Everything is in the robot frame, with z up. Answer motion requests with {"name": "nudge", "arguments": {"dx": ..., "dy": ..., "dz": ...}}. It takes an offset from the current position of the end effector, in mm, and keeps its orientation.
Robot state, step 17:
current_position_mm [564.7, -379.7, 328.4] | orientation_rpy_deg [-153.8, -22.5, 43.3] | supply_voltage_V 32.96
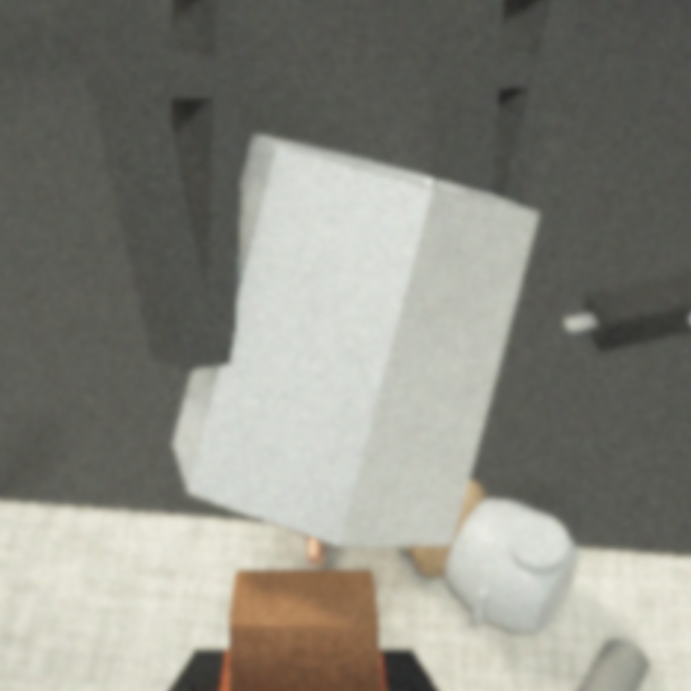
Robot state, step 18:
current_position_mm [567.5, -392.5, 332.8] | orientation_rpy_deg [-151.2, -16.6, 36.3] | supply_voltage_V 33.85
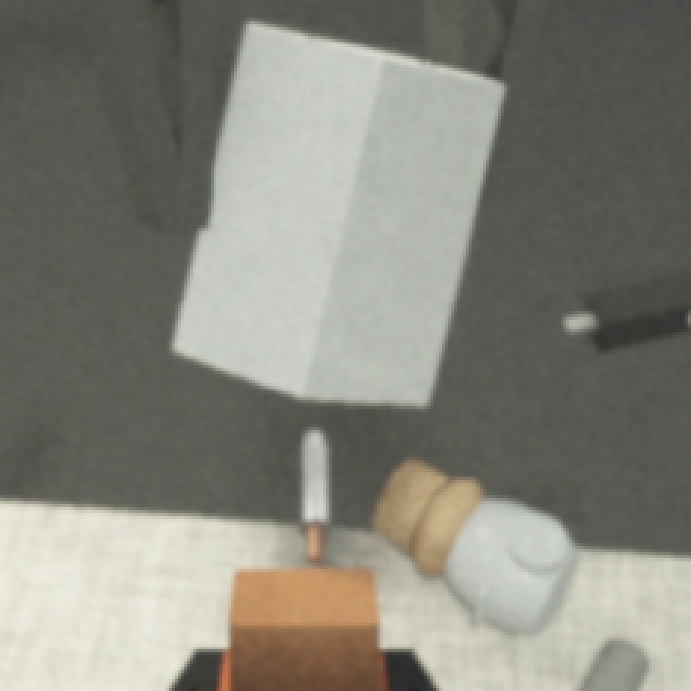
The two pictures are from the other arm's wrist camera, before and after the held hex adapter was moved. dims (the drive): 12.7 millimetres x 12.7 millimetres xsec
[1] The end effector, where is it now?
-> [567.5, -392.5, 332.8]
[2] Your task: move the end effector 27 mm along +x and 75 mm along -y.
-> {"name": "nudge", "arguments": {"dx": 27.0, "dy": -75.0, "dz": 0.0}}
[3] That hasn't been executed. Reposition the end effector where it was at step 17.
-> {"name": "nudge", "arguments": {"dx": -2.8, "dy": 12.8, "dz": -4.4}}
